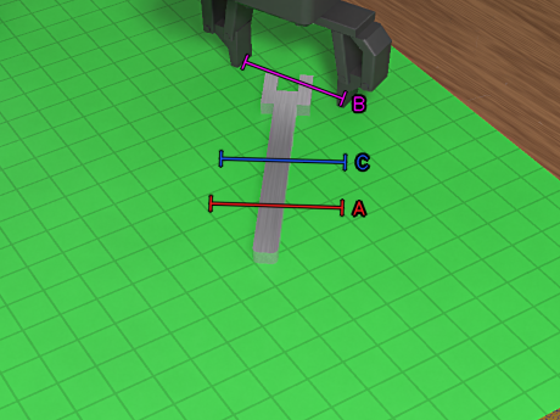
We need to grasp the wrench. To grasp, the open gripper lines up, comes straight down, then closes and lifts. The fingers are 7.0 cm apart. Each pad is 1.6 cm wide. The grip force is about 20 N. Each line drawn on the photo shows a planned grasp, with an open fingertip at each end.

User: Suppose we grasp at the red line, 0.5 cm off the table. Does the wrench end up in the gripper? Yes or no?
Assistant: Yes
